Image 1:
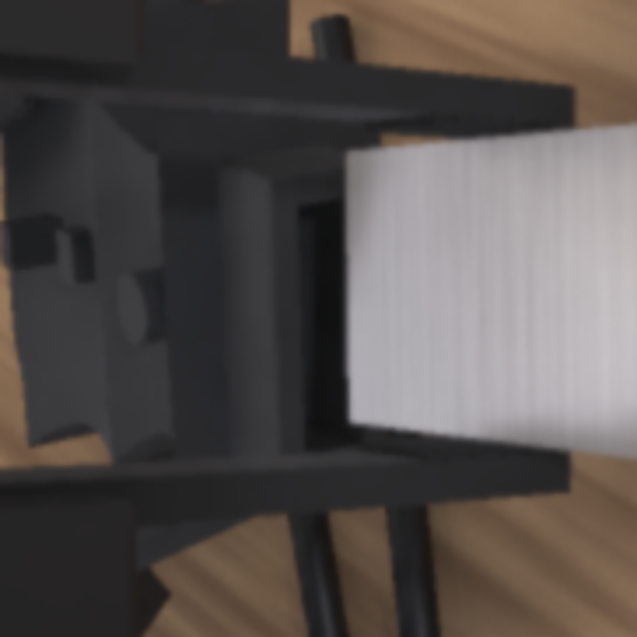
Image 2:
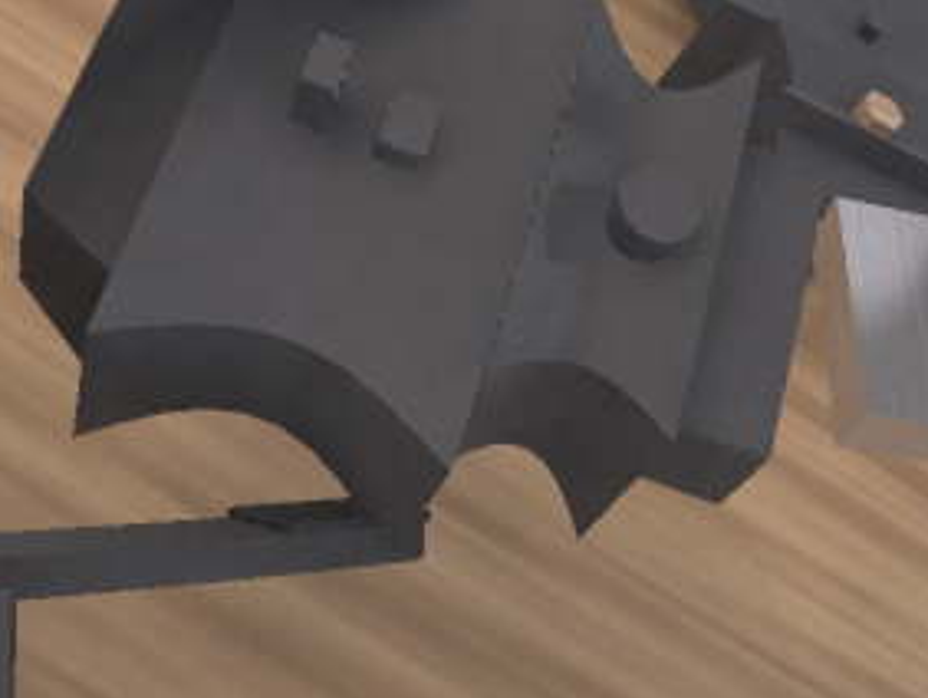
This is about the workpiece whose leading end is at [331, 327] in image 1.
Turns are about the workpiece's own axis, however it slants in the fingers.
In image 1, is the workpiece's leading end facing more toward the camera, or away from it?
Toward
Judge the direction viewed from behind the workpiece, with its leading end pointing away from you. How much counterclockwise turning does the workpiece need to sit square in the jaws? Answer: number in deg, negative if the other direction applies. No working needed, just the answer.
-30
